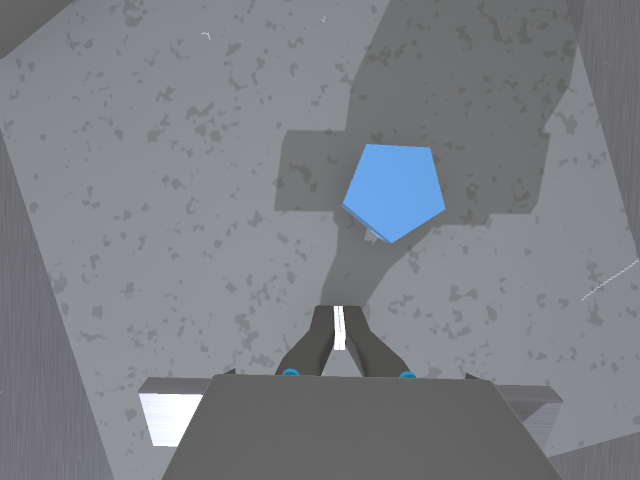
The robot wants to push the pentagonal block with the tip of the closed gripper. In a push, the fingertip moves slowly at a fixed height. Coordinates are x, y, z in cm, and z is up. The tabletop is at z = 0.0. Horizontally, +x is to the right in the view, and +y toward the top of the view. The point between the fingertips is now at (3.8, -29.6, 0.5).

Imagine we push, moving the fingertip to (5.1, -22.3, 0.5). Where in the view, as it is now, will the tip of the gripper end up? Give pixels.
(362, 173)

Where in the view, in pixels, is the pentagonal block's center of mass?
(391, 192)

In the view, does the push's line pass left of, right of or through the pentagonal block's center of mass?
Left of it

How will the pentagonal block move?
It slides, and turns clockwise by about 30° (seen from above).
